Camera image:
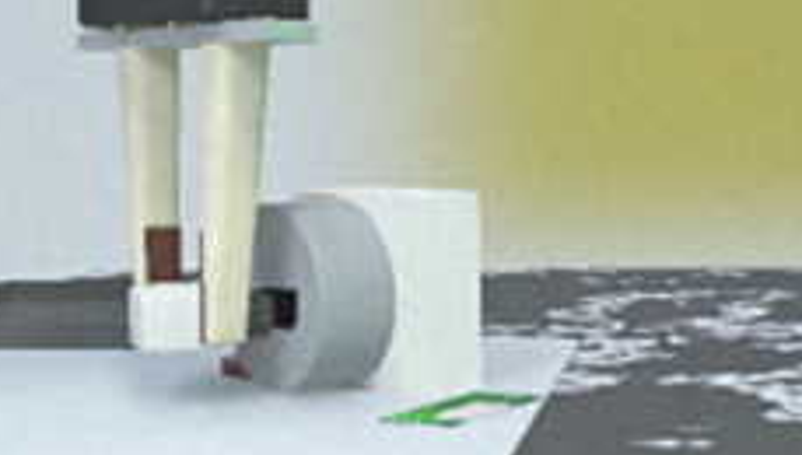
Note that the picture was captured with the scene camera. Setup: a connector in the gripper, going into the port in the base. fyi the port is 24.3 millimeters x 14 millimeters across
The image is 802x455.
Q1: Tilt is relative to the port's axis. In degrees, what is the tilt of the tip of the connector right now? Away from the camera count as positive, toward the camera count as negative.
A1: -20°
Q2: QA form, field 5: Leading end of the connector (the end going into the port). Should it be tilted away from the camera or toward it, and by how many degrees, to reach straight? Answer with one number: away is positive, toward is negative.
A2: 20°
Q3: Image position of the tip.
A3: (265, 313)
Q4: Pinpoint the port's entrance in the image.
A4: (278, 309)
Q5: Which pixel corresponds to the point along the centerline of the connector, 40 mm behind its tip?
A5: (142, 319)
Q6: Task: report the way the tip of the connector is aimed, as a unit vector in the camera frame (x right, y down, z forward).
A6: [0.97, -0.08, 0.25]
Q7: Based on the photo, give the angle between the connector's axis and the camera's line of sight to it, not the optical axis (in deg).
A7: 79°
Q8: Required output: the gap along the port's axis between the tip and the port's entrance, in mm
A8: 6 mm
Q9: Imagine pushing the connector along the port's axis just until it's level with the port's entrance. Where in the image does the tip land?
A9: (279, 311)
